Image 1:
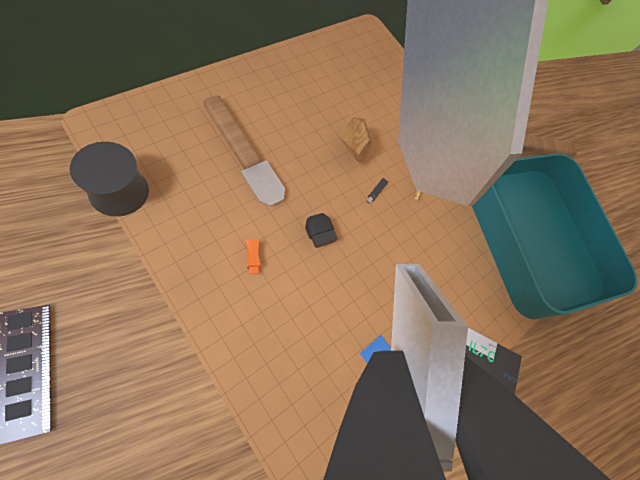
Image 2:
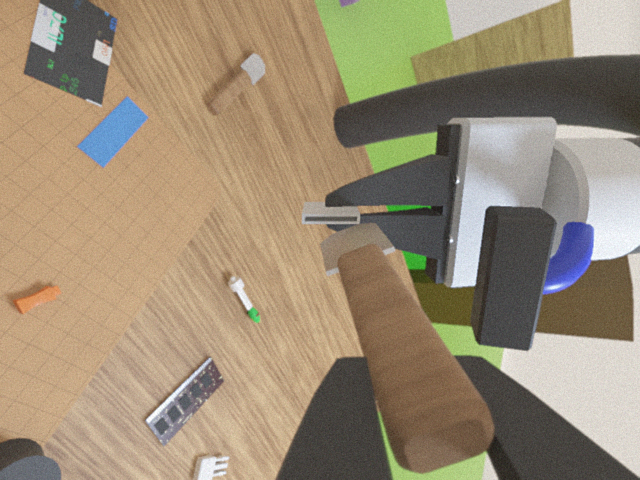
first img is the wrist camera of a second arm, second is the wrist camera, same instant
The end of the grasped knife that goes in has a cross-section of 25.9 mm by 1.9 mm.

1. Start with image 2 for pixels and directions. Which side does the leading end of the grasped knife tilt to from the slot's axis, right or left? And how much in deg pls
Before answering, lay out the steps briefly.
Leading end at [345, 229]
50 mm back along its center line: [365, 272]
If it were straight, that would be at [355, 273]
The difference has a component of 10.2 px right
At about 3.04 px/mm, that's 10.2 / 3.04 = 3.4 mm
Its tail end leans asin(3.4 / 50) = 4° that way, so its leading end points left
Answer: 4 degrees left
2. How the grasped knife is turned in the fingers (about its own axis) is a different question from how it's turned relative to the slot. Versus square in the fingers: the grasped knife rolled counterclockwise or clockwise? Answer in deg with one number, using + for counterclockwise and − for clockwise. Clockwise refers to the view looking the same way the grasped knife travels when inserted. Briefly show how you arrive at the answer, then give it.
Across its leading end, its midline runs from [332, 234] to [358, 224]
Square in the fingers, that would run from [331, 230] to [359, 229]
So it's rolled about 20° counterclockwise
Answer: +20
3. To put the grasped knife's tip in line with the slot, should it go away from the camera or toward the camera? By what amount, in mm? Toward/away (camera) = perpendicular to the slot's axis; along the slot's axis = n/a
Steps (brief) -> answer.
Image 2: leading end at [345, 229], slot at [330, 219]
Image 1: leading end at [441, 197], slot at [424, 288]
Let g be the gap along the axis, d the offset away from image 2's camera, and s the offset to the right in image 2
s ≈ 6.2 mm
In image 2 it looks 5.7 mm out along the axis: 0.26 g + 0.96 d - 0.06 s = 5.7
In image 1 it looks 14.9 mm out along the axis: 0.93 g - 0.16 d - 0.33 s = 14.9
Solving: g = 18.4 mm, d = 1.3 mm
Answer: 1.3 mm toward
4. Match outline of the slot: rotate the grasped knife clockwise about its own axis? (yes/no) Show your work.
Across its leading end, its midline runs from [332, 234] to [358, 224]
Matched to the slot, that would run from [331, 230] to [359, 229]
So it's rolled about 21° counterclockwise
Answer: Yes
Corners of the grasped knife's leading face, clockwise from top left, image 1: [416, 190], [420, 190], [472, 205], [467, 206]
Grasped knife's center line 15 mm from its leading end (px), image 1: [452, 98]
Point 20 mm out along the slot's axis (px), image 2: [332, 230]
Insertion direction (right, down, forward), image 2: [0.00, -0.31, 0.95]
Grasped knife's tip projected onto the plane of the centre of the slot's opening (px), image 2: [343, 219]
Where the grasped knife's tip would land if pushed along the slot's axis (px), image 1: [432, 302]
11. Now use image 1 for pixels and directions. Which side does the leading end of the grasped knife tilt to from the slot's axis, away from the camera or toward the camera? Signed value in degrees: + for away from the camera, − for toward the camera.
+4
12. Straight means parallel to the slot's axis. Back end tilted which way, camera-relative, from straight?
Toward the camera.
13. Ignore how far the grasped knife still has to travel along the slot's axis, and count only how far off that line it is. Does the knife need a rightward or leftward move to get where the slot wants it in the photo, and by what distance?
Leftward, 1.7 mm
